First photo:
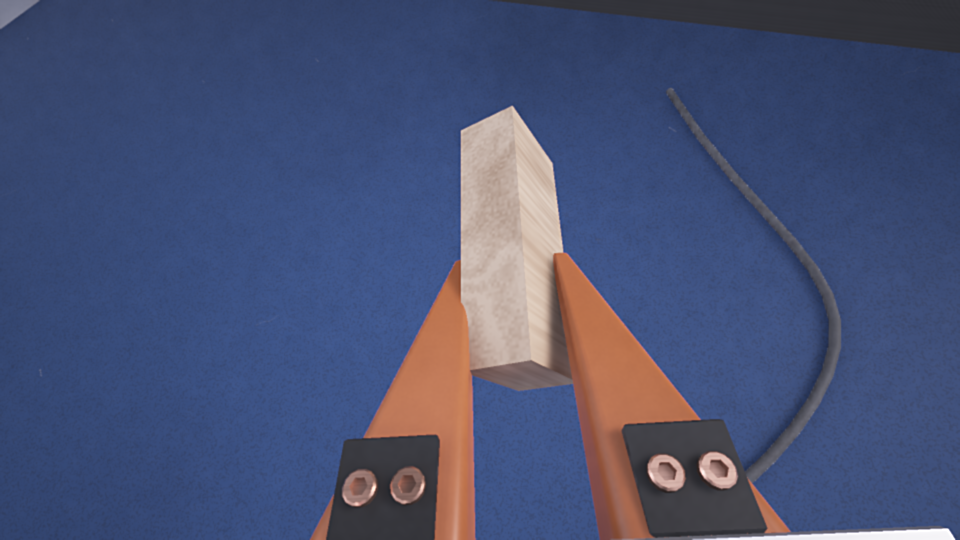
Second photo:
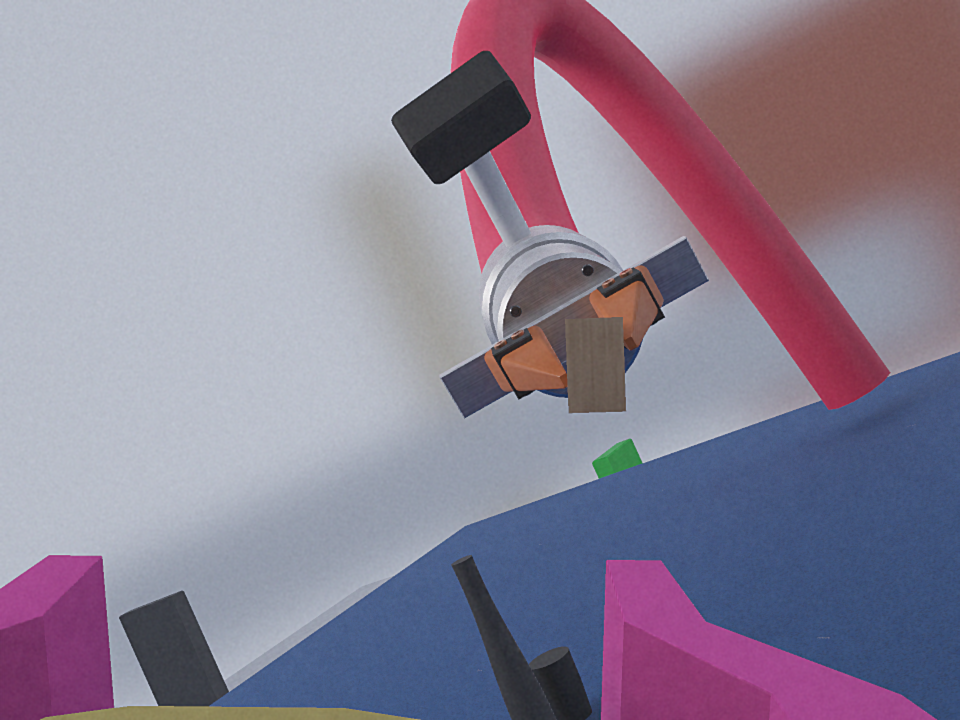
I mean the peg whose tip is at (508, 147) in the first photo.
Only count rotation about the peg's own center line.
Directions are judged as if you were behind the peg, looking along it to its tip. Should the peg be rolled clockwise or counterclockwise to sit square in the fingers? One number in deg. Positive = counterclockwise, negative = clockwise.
-27
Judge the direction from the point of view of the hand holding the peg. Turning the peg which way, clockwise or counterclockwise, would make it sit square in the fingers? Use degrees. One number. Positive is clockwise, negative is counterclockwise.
27
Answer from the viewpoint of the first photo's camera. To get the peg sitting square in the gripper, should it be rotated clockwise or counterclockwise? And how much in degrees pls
Clockwise, 27 degrees
